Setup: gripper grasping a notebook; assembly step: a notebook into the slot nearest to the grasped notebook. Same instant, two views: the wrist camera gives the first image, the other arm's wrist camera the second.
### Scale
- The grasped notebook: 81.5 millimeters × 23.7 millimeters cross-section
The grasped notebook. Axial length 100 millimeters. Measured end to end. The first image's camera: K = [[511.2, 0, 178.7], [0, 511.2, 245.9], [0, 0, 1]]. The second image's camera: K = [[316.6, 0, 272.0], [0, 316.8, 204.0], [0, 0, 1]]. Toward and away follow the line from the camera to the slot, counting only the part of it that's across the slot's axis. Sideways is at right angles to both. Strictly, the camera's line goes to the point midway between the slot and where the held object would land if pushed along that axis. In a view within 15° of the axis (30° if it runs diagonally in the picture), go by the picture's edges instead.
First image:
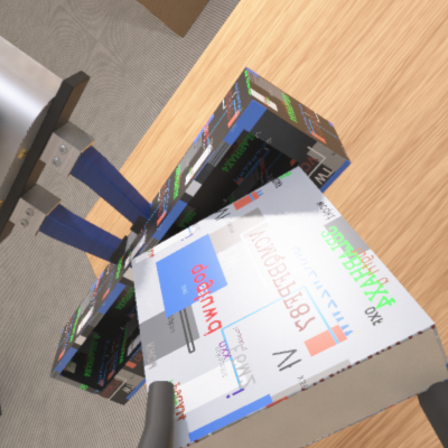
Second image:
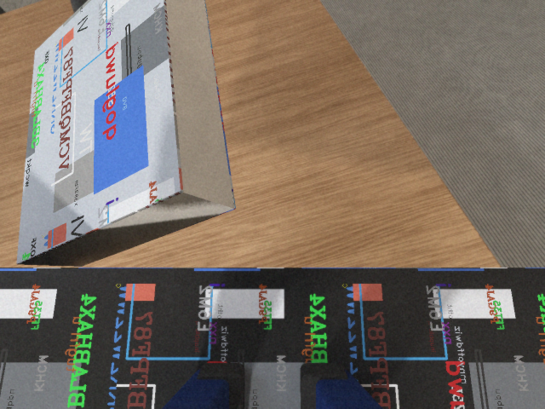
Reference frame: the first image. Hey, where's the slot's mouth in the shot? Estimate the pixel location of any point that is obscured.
(213, 219)
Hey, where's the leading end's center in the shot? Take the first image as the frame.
(224, 234)
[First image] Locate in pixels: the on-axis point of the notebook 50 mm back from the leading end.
(255, 305)
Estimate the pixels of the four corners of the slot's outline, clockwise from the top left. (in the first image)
(243, 128), (299, 163), (189, 291), (139, 267)
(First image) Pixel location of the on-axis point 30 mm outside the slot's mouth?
(214, 261)
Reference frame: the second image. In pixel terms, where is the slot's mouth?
(115, 269)
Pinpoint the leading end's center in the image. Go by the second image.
(118, 238)
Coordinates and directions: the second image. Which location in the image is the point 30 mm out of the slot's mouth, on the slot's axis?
(125, 179)
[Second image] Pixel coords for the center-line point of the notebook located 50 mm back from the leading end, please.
(116, 114)
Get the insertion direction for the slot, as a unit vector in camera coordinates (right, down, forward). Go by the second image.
[0.00, 0.97, -0.22]
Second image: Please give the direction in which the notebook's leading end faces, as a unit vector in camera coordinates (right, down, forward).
[0.17, 0.93, -0.32]
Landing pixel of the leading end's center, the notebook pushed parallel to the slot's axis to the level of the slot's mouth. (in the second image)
(115, 269)
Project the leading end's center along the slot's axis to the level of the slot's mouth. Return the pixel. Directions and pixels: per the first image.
(223, 220)
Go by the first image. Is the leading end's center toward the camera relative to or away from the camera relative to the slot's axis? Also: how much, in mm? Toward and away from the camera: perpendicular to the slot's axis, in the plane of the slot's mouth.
Away, 0.9 mm
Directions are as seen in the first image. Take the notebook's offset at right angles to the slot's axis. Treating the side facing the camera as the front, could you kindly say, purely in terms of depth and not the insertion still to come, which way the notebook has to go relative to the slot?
Toward the front
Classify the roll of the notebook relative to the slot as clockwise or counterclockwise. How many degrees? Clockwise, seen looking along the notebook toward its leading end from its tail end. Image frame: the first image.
Clockwise, 30°
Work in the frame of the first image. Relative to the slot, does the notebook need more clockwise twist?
No.
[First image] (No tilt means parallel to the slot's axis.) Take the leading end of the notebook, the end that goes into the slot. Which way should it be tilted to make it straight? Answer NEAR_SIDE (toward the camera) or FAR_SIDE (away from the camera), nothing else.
NEAR_SIDE
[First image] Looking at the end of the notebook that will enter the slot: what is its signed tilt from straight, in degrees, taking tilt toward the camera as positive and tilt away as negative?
-5°
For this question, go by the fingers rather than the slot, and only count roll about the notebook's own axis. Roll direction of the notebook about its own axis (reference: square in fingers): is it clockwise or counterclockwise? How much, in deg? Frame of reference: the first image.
Counterclockwise, 27°
